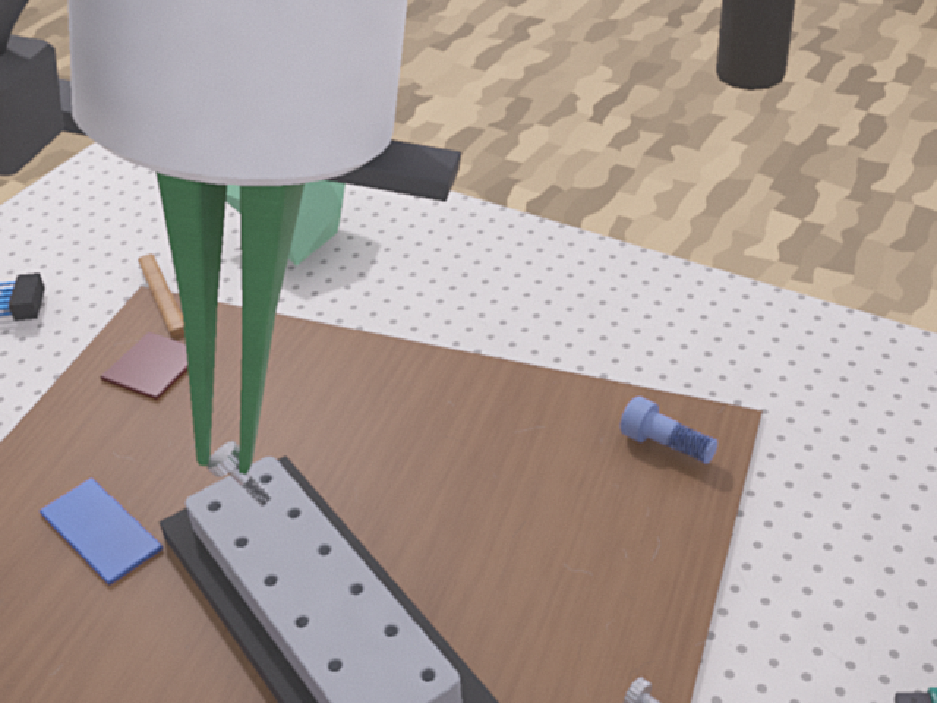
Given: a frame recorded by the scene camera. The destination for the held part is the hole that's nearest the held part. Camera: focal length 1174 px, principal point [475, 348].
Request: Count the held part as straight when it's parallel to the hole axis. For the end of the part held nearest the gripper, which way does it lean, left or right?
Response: left

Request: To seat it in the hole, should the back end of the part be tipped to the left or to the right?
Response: right

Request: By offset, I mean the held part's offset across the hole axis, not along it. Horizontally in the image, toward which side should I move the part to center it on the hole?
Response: The right.

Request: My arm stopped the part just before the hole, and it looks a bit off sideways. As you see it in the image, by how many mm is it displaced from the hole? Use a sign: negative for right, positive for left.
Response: +1.9 mm

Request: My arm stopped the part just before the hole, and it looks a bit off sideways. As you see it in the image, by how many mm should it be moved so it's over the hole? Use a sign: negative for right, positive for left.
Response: -1.9 mm

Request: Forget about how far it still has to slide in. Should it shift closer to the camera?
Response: No

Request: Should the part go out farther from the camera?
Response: Yes

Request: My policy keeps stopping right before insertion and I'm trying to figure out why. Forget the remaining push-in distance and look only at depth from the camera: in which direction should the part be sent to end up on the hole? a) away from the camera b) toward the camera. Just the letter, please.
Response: a

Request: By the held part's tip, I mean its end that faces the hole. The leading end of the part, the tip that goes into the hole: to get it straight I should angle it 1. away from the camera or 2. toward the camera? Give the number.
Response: 1
